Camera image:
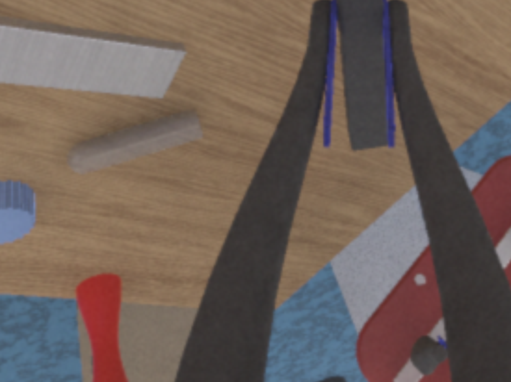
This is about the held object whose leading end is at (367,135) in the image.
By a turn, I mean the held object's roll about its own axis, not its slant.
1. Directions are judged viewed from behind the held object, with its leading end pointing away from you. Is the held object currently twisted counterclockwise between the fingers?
yes
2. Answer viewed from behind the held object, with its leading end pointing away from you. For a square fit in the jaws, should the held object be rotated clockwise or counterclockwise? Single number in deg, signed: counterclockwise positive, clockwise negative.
-9
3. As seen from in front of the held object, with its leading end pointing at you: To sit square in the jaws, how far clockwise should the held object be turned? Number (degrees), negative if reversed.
-9
